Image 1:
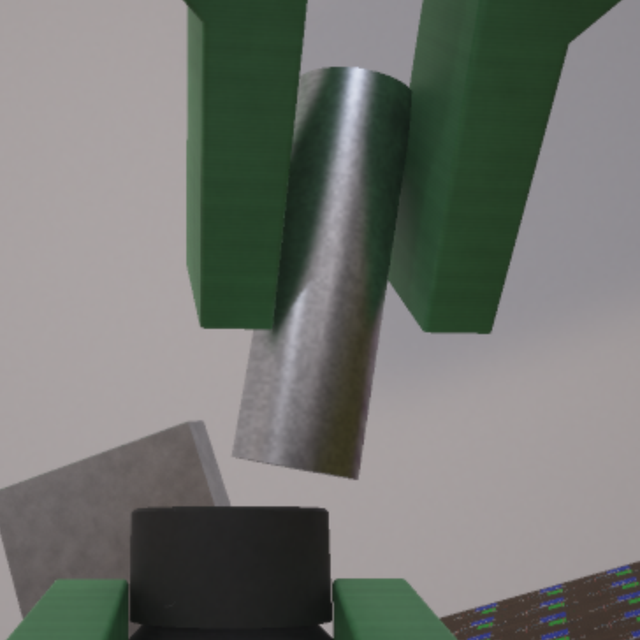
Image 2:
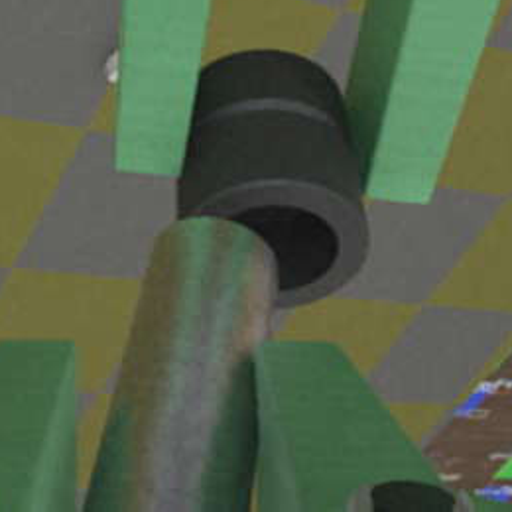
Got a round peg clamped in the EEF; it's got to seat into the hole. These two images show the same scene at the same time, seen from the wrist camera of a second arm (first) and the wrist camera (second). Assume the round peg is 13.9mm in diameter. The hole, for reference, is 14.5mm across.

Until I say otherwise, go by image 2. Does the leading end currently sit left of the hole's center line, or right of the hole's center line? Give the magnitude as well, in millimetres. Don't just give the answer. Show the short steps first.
Leading end at [213, 266], hole at [273, 250]
Gap along the axis ≈ 4.2 mm
Pushed straight in, it lands at [212, 236]
Its miss has a component of 59.9 px left
Scale that way ≈ 9.09 px/mm
Offset = 59.9 / 9.09 = 6.6 mm
Answer: 6.6 mm left
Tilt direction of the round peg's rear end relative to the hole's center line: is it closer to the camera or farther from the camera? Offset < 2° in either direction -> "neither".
Closer
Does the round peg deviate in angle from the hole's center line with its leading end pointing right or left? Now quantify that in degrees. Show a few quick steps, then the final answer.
Leading end at [213, 266]
20 mm back along its center line: [183, 424]
If it were straight, that would be at [220, 440]
The difference has a component of 35.7 px left
At about 10.93 px/mm, that's 35.7 / 10.93 = 3.3 mm
Its rear end leans asin(3.3 / 20) = 9° that way, so its leading end points right
Answer: 9° right
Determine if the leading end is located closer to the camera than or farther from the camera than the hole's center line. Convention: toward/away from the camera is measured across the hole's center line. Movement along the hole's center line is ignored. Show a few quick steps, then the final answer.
Image 2: leading end at [213, 266], hole at [273, 250]
Image 1: leading end at [294, 468], hole at [229, 509]
Let g be the gap along the axis, d the offset away from image 2's camera, and s the offset to the right in image 2
s ≈ -6.6 mm
In image 2 it looks 1.3 mm out along the axis: 0.76 g + 0.65 d + 0.02 s = 1.3
In image 1 it looks 4.3 mm out along the axis: 1.0 g - 0.03 d + 0.01 s = 4.3
Solving: g = 4.3 mm, d = -2.8 mm
Answer: Closer
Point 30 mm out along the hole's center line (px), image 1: [227, 245]
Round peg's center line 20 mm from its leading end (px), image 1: [322, 289]
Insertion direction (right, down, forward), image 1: [0.00, 0.96, -0.28]
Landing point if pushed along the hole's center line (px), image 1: [295, 508]
